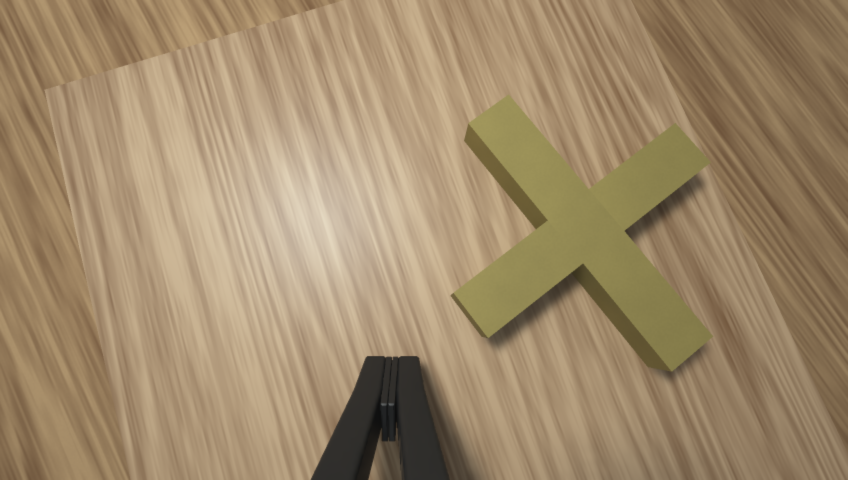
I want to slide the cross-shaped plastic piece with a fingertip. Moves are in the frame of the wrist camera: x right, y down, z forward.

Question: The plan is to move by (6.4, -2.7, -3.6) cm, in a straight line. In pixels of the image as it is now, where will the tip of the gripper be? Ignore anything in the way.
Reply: (594, 318)

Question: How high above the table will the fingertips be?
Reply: 4.8 cm

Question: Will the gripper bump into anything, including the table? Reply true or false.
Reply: false

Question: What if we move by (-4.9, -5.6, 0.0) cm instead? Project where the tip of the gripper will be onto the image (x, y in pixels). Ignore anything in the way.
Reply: (264, 227)

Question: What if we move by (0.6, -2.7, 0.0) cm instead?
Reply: (408, 303)
